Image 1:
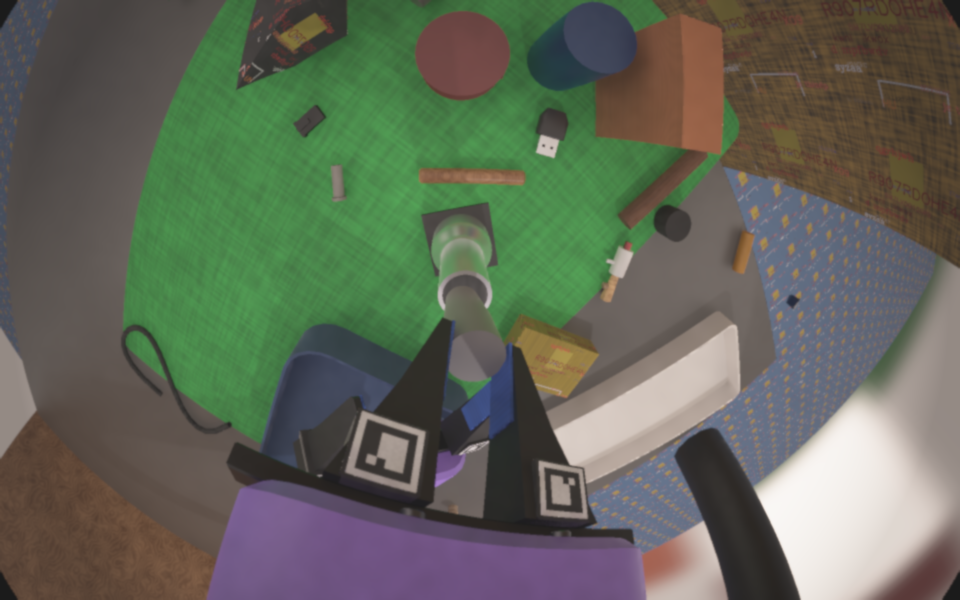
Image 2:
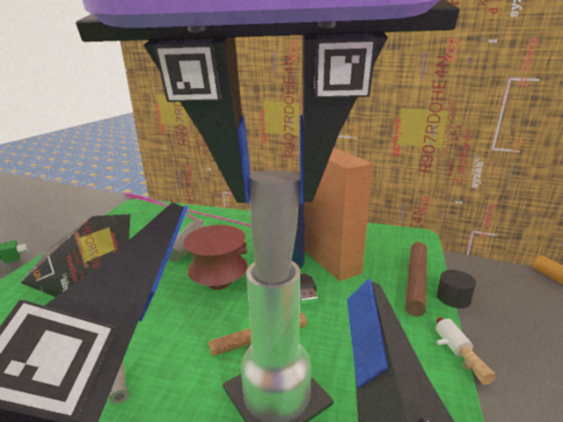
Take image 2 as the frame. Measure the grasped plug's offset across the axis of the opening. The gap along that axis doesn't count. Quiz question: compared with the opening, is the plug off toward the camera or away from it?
Toward it

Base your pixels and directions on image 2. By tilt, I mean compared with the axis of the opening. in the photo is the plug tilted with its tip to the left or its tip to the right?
left

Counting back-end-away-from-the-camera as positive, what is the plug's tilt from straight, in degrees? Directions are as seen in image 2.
4 degrees
